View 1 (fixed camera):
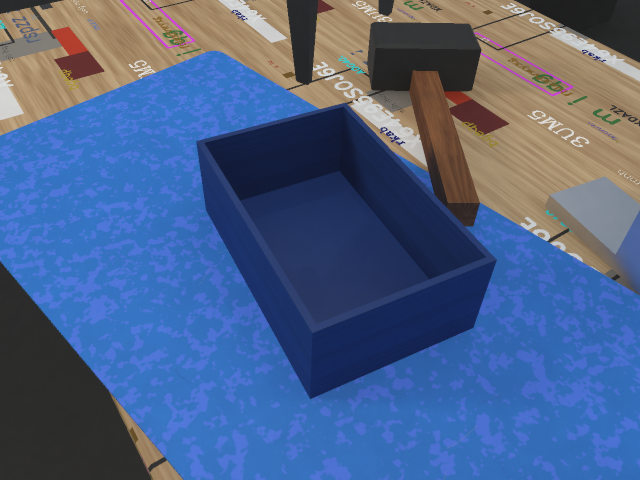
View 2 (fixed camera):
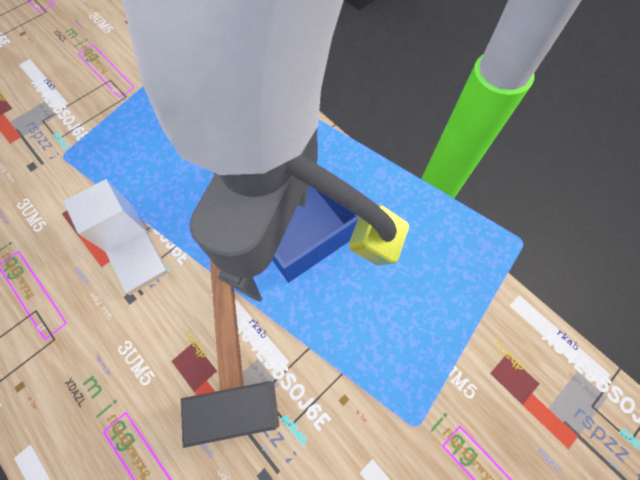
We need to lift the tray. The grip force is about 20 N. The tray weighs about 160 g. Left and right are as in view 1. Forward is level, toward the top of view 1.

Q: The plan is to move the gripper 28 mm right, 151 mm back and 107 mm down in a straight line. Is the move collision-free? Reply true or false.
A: false
